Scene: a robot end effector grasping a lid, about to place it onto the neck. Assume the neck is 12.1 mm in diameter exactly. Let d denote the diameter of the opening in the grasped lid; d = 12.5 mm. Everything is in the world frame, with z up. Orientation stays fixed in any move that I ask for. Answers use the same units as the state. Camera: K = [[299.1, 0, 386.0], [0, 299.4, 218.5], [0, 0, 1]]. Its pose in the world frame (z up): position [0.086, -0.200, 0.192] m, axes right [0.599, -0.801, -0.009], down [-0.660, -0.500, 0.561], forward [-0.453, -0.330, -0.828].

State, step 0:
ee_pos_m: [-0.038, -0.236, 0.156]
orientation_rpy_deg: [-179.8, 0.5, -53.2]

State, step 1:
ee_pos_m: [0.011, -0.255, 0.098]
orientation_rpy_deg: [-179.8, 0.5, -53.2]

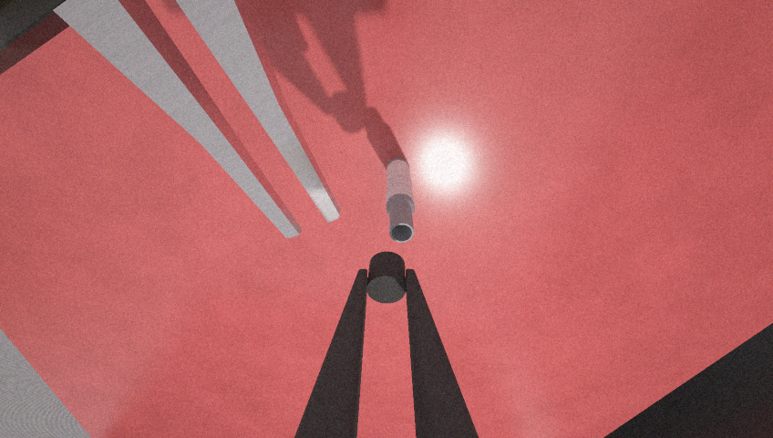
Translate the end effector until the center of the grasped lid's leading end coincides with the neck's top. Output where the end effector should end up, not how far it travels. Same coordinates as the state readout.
[0.022, -0.256, 0.084]

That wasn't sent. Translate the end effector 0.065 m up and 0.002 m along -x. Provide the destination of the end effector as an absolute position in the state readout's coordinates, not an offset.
[0.009, -0.255, 0.163]
